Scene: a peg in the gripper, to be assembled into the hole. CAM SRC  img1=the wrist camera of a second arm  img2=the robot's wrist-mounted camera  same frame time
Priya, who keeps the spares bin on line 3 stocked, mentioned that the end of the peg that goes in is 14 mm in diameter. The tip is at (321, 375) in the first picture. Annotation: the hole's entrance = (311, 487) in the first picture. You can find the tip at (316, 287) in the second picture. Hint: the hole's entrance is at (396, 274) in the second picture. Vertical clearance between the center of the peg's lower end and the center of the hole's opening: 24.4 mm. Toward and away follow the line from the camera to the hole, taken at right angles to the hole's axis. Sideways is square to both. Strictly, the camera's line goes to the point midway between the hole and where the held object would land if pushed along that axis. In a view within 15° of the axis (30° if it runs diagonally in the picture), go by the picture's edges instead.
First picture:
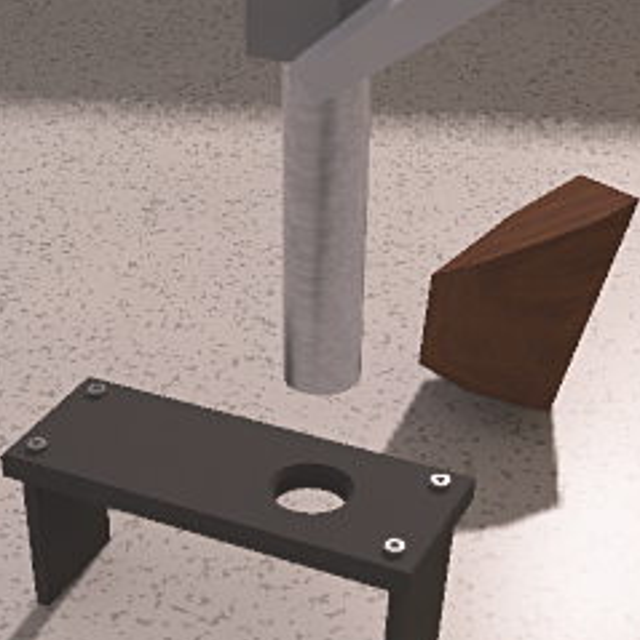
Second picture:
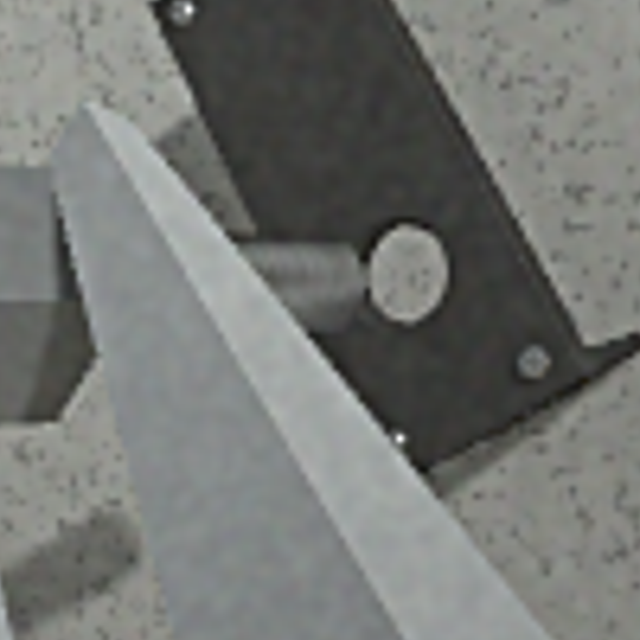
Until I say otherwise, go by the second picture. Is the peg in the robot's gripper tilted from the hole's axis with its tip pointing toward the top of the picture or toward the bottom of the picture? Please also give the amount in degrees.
down, 1°

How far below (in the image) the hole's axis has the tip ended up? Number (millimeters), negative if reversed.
0.6

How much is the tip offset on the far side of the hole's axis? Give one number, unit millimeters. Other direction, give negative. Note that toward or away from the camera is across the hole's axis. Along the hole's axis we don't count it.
-0.6
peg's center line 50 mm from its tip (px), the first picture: (326, 90)
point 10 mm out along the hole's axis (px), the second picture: (364, 278)
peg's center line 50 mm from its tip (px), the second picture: (66, 292)
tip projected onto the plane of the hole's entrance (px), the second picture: (400, 278)
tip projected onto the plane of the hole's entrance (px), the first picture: (315, 487)

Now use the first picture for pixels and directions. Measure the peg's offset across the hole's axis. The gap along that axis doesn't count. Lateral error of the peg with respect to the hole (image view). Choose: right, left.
Right

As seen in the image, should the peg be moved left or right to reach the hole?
Left
